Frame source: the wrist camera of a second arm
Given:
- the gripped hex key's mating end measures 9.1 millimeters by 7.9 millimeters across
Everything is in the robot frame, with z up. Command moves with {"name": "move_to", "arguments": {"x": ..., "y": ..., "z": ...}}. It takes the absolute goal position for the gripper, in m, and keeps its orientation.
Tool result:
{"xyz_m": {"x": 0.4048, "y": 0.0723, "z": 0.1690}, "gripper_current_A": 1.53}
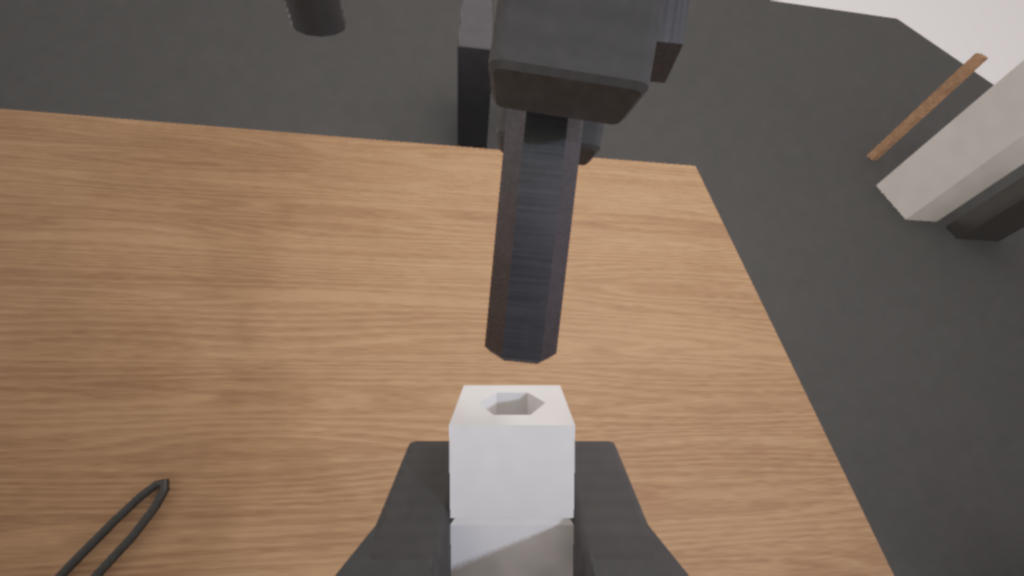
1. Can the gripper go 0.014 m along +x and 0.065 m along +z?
{"name": "move_to", "arguments": {"x": 0.4188, "y": 0.0723, "z": 0.2340}}
